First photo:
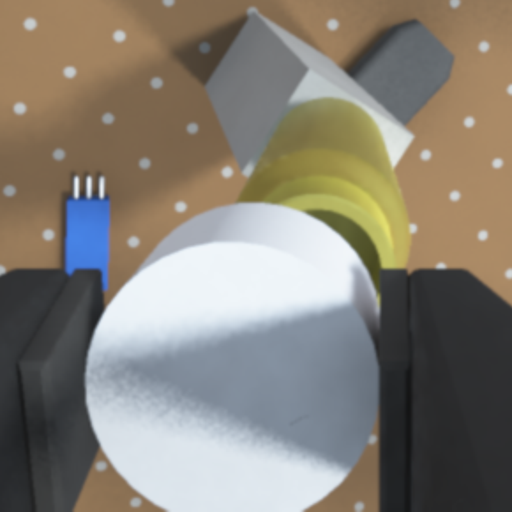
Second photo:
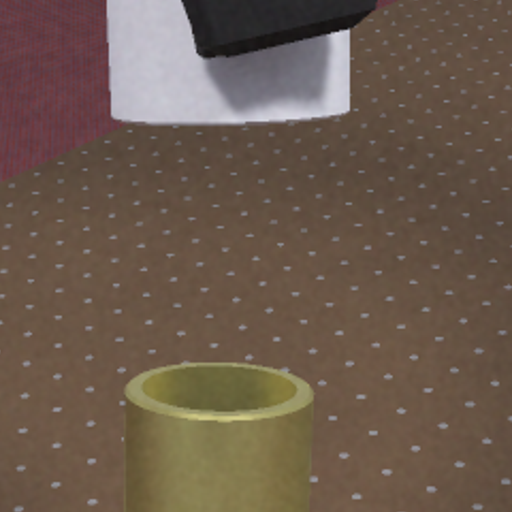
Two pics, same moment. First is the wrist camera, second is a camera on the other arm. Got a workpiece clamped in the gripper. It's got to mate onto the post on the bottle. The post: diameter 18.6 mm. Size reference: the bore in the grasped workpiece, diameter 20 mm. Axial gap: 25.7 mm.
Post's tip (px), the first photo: [315, 274]
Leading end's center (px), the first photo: [255, 325]
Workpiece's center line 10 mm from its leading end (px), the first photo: [240, 365]
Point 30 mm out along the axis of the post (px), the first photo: [307, 359]
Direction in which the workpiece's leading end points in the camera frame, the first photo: [0.00, -0.11, 0.99]
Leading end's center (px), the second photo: [230, 115]
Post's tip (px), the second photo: [219, 387]
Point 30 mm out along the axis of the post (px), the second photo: [226, 74]
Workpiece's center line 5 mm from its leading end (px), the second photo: [229, 62]
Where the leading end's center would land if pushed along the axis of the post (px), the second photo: [224, 372]
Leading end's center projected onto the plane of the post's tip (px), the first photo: [273, 259]
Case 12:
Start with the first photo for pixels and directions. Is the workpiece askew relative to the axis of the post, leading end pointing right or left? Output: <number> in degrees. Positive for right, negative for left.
2
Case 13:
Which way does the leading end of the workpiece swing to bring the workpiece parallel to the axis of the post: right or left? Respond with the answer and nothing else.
Left
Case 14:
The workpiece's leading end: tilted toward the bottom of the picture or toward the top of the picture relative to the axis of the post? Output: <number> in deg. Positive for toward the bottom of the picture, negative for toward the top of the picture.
-2
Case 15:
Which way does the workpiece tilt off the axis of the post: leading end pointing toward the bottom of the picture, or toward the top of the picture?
Up
